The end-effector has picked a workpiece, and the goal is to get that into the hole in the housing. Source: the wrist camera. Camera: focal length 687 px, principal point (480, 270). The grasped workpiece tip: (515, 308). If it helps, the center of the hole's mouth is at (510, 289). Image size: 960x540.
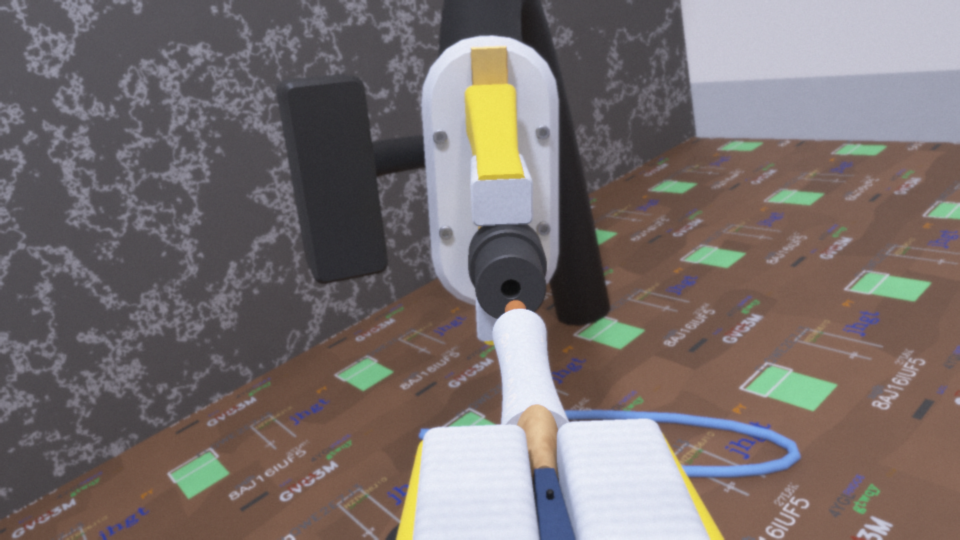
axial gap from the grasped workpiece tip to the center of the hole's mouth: 18 mm
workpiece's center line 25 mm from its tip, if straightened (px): (525, 373)
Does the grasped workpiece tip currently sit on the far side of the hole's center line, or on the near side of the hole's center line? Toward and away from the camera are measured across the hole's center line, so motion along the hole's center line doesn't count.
near side
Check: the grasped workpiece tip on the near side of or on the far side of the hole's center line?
near side
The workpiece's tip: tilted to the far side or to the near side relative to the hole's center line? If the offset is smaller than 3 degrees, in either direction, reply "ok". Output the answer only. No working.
ok
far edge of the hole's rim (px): (512, 298)
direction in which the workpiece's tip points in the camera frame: [-0.01, -0.30, 0.95]
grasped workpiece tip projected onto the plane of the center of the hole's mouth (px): (510, 275)
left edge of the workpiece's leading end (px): (507, 310)
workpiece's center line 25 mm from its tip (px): (524, 367)
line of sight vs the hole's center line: 21 degrees
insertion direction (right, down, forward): [-0.01, -0.34, 0.94]
